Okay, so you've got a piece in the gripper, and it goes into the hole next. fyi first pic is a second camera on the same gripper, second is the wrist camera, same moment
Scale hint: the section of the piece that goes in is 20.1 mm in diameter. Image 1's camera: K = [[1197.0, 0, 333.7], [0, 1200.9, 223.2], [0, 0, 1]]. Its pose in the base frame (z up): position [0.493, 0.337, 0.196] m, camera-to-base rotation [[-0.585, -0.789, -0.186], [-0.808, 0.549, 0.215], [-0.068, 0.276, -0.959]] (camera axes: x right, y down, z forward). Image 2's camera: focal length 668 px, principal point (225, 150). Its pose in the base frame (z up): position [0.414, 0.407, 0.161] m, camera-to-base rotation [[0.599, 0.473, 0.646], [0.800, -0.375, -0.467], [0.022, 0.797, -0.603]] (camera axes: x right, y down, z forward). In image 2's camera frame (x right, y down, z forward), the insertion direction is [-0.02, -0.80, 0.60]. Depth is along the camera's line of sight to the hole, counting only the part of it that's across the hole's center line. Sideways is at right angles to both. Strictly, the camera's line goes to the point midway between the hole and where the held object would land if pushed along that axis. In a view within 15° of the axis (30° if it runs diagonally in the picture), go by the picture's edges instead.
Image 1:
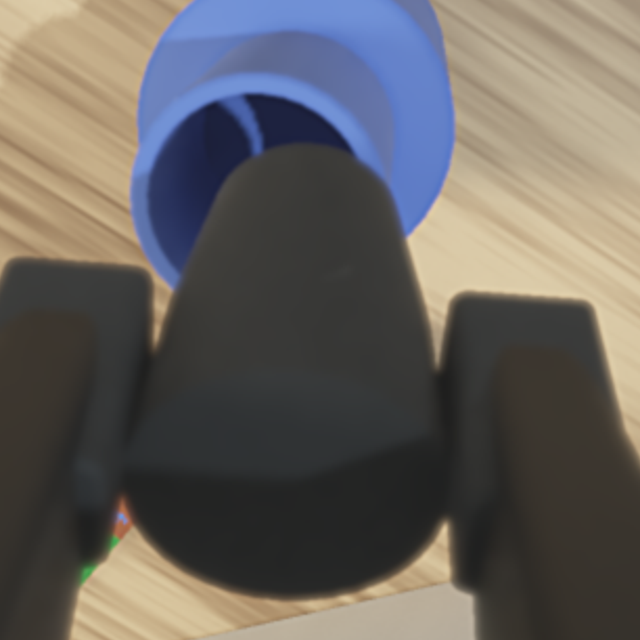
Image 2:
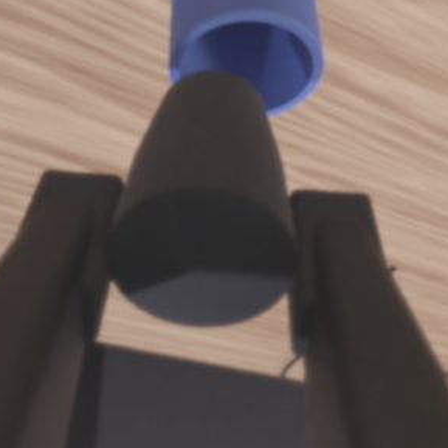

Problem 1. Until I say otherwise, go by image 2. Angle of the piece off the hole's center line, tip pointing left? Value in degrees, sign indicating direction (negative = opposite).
-2.1

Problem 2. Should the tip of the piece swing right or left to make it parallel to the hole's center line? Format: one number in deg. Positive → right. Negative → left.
-2.1

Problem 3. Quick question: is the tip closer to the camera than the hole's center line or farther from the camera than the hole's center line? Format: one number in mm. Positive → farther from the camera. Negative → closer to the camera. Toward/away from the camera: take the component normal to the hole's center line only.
1

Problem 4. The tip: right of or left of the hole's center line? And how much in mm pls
5 mm left

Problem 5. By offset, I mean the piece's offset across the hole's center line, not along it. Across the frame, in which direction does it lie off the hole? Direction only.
left

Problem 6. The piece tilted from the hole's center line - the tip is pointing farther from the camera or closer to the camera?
Farther

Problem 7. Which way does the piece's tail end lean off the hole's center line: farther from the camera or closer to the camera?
Closer
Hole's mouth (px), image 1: (257, 203)
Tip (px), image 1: (306, 223)
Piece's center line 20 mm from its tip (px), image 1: (294, 381)
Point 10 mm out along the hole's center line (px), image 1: (242, 234)
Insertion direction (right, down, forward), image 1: [0.07, -0.28, 0.96]
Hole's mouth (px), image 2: (246, 71)
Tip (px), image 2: (212, 117)
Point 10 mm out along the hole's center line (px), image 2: (249, 121)
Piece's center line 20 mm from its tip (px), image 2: (206, 201)
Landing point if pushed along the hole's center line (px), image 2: (211, 75)
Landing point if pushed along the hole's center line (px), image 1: (314, 198)

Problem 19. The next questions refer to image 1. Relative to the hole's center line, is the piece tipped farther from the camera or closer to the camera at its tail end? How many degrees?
16.3 degrees farther

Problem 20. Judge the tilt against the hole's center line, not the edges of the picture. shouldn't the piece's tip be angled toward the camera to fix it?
no
